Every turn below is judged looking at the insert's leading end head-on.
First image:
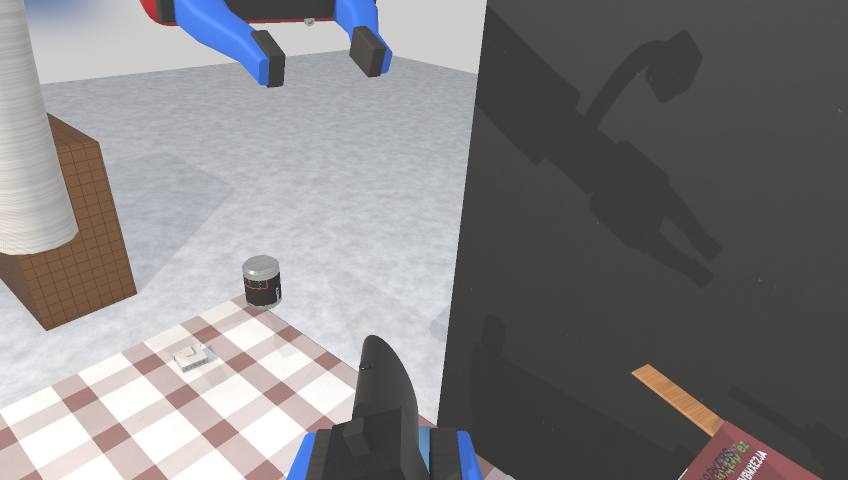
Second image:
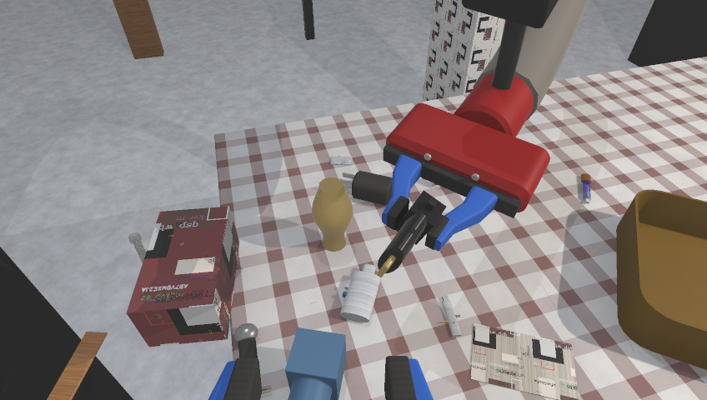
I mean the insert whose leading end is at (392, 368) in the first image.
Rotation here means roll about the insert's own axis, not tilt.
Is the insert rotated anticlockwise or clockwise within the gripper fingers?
Clockwise
